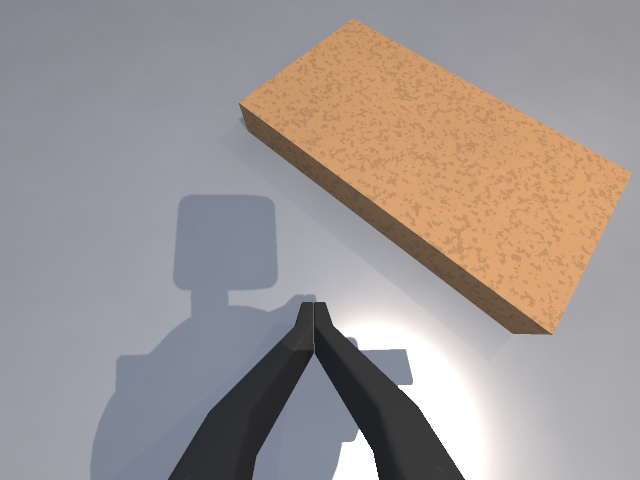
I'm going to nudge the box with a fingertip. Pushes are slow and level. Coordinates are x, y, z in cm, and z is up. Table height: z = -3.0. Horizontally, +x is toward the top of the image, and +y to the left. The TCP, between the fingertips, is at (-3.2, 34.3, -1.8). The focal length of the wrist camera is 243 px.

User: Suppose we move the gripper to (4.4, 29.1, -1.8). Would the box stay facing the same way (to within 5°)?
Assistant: Yes.

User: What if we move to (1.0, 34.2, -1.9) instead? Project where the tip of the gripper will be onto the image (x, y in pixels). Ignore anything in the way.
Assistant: (318, 226)

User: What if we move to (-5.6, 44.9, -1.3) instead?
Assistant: (27, 382)
